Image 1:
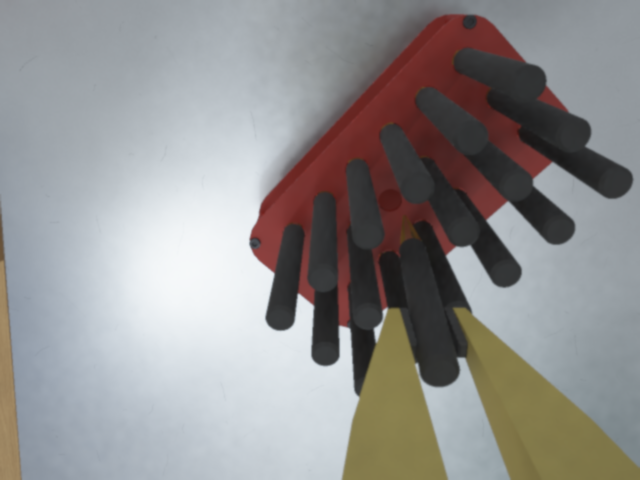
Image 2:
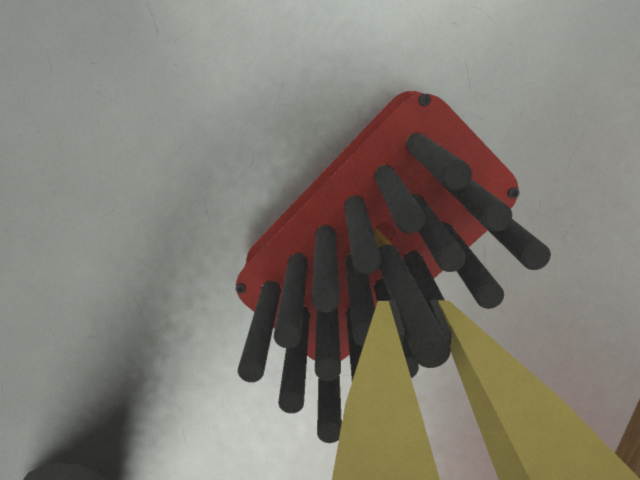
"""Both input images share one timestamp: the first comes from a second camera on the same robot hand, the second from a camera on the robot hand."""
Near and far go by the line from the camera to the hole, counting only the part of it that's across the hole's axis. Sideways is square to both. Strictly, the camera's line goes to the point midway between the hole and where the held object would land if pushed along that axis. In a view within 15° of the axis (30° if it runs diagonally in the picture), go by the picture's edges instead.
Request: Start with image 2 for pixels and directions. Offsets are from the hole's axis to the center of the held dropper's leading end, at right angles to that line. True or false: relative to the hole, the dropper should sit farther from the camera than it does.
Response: True
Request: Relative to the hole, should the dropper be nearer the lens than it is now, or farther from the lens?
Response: Farther
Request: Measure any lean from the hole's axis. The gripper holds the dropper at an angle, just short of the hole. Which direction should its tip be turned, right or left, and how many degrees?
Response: Right, 3 degrees
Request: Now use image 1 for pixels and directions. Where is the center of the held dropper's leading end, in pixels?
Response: [404, 216]
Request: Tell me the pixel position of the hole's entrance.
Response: [390, 200]
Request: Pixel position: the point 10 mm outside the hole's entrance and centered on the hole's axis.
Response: [392, 208]
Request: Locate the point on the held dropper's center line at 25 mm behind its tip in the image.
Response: [410, 240]
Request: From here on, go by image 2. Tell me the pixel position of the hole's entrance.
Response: [384, 232]
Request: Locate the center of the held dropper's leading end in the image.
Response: [374, 229]
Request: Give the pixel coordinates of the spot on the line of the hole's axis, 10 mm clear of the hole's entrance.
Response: [386, 239]
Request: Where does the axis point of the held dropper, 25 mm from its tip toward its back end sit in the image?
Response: [383, 248]
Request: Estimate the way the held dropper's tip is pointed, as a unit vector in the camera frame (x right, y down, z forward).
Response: [-0.04, -0.33, 0.94]
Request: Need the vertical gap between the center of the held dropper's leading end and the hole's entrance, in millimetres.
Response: 8
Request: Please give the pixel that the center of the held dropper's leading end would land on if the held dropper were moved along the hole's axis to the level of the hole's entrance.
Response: [373, 224]
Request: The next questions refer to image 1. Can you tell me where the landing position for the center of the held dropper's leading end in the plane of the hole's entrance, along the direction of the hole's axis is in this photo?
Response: [402, 210]
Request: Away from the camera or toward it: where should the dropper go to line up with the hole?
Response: Toward it
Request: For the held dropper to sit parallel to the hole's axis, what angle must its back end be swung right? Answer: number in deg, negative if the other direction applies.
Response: +3
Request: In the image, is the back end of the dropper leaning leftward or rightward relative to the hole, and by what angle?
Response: Leftward, 3°
